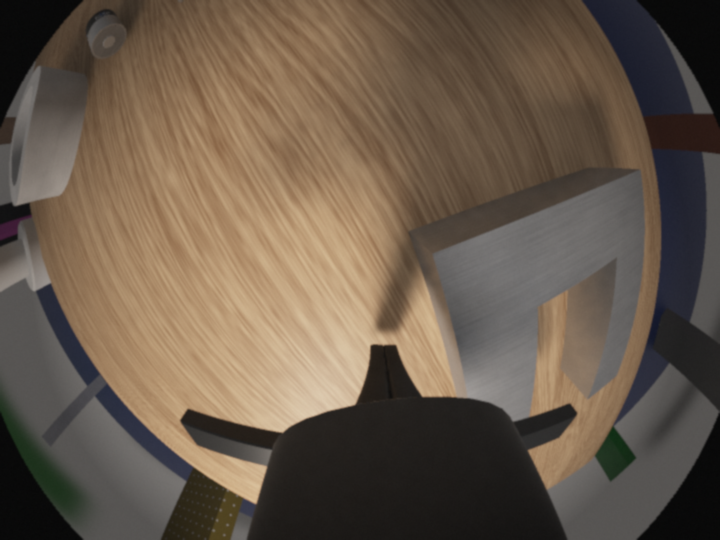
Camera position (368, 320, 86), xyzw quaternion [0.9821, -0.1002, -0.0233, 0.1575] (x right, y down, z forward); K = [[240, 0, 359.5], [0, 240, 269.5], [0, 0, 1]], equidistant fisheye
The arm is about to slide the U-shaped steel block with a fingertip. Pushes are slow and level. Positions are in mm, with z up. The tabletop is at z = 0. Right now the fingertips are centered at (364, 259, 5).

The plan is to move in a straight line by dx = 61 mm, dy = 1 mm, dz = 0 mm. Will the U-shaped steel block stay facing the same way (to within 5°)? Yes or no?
Yes

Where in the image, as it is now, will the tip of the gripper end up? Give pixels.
(514, 314)

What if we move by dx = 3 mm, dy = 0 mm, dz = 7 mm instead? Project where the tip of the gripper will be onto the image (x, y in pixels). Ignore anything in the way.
(391, 357)

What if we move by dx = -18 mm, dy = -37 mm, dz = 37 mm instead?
(357, 469)
